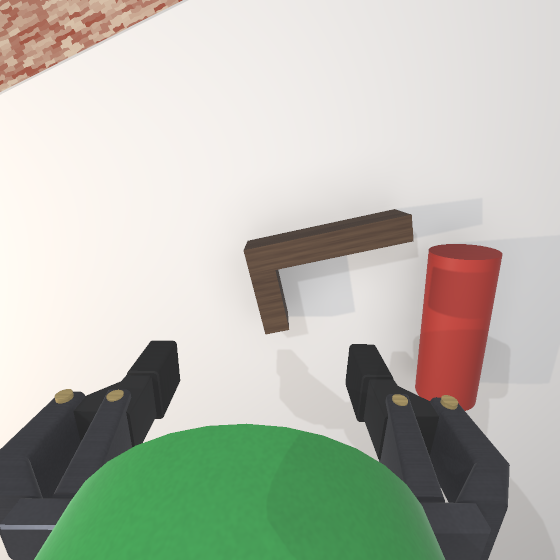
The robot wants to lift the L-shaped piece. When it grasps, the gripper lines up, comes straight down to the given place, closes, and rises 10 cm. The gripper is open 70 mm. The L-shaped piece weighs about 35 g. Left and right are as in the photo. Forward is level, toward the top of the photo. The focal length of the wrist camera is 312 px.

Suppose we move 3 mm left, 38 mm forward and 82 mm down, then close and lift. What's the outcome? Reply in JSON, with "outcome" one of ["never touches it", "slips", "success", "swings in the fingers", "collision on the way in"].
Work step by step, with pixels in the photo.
Open fingertips: (206, 234) and (318, 236)
Their height above the table: 10 mm
Way in: a finger hits the L-shaped piece at (322, 257).
Answer: {"outcome": "collision on the way in"}
